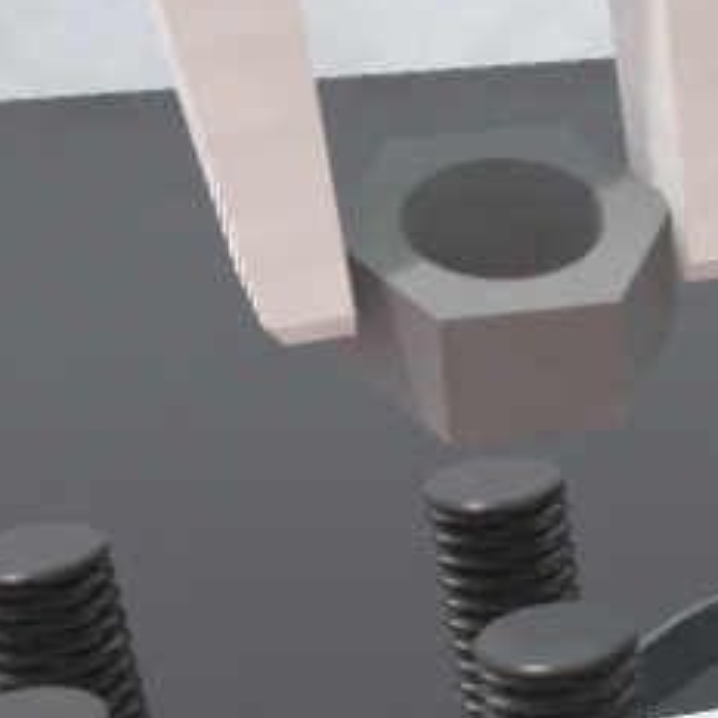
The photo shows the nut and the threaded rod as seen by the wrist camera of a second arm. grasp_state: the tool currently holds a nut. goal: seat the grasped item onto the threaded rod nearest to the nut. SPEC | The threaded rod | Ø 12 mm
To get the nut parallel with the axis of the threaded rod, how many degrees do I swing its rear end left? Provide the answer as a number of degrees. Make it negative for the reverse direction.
4
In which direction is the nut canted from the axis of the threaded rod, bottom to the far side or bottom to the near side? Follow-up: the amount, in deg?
22° to the far side
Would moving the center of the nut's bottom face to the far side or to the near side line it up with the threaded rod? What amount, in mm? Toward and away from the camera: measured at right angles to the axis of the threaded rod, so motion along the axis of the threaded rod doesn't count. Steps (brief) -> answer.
Bottom at x=511, y=345, threaded rod at x=554, y=632
Gap along the axis ≈ 21.1 mm
Pushed straight on, it lands at x=554, y=634
Its miss has a component of 1.6 px to the near side
Scale that way ≈ 5.61 px/mm
Offset = 1.6 / 5.61 = 0.3 mm
Answer: 0.3 mm to the far side
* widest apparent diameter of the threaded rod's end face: 164 px
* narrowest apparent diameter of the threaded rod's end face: 64 px
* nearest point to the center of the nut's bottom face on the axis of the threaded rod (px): x=511, y=344
